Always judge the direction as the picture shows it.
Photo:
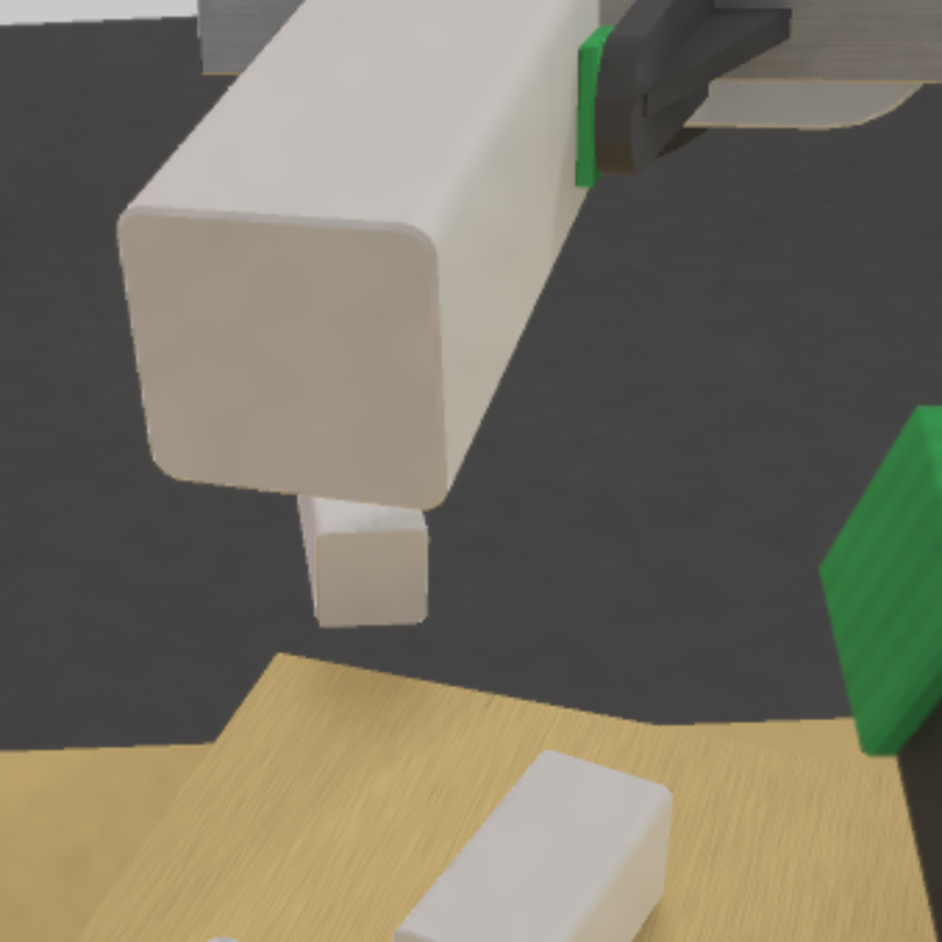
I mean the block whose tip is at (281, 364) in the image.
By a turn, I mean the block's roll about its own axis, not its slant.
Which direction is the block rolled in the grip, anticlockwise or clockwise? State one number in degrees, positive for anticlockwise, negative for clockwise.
-1
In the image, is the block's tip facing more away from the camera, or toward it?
Toward
